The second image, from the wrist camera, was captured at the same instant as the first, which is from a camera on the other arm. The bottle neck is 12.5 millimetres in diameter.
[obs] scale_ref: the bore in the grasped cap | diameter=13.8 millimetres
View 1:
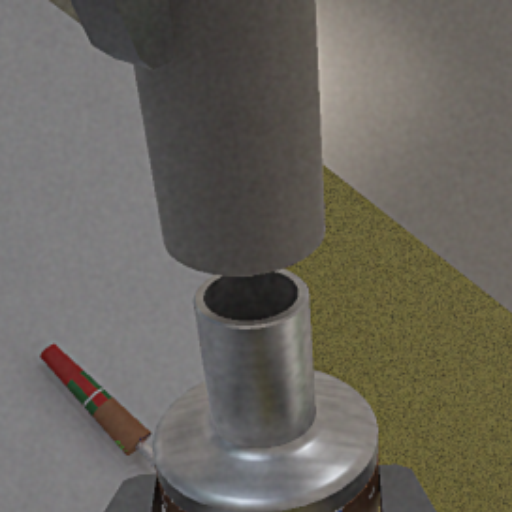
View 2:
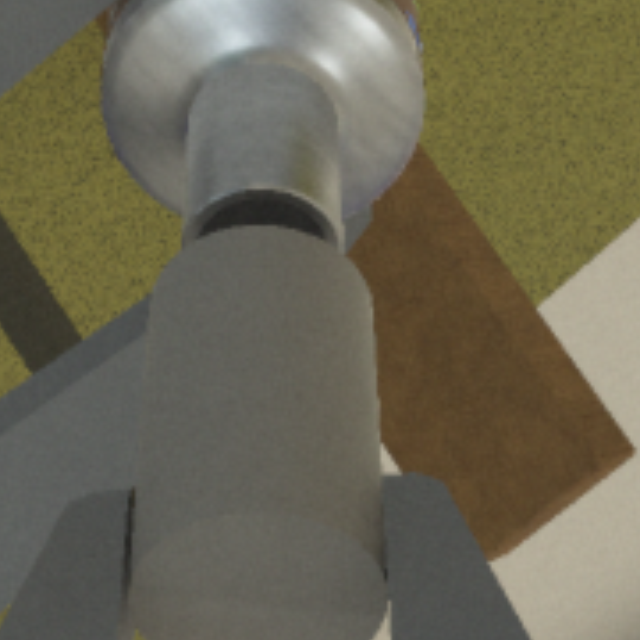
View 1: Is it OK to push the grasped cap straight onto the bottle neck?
Yes. It's lined up and straight, so guide it straight on.
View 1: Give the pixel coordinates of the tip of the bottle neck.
(251, 294)
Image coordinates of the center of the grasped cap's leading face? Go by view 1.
(244, 235)
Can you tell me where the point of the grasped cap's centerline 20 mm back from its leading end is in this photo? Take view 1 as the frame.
(223, 32)
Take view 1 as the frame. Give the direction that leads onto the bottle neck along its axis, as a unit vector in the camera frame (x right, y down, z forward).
[0.02, 0.73, 0.68]
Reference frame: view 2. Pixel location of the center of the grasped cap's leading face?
(261, 312)
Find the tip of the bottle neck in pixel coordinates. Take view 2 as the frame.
(262, 252)
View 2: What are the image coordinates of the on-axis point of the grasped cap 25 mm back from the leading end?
(259, 562)
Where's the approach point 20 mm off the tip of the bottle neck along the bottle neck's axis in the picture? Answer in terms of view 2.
(260, 433)
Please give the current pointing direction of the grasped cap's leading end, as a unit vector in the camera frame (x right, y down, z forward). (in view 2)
[-0.04, -0.72, 0.69]
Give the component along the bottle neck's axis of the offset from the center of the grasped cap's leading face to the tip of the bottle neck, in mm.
7.1 mm
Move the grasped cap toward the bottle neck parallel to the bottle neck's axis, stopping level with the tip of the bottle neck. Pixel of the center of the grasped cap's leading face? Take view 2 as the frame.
(262, 252)
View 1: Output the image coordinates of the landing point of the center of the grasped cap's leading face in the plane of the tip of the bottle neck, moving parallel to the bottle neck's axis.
(251, 294)
